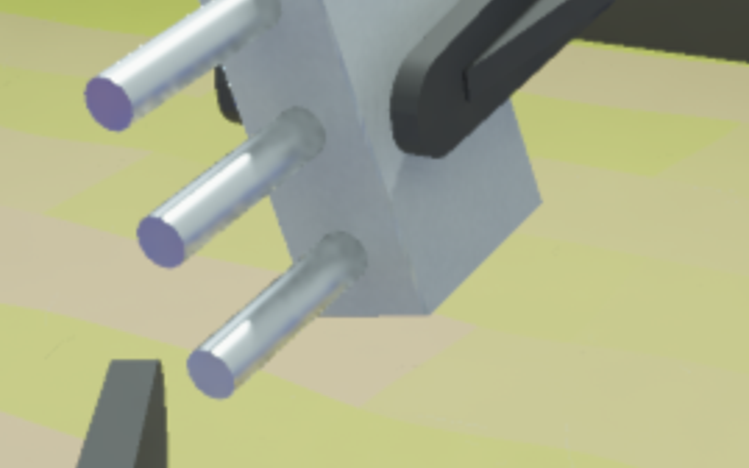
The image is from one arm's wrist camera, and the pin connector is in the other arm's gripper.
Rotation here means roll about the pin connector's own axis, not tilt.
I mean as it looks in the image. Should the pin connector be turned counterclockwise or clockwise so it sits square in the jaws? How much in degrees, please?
14° clockwise

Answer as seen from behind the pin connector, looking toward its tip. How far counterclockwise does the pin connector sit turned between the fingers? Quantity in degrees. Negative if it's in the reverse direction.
-14

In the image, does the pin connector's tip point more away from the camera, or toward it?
Toward

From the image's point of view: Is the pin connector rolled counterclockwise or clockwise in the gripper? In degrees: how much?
14° counterclockwise
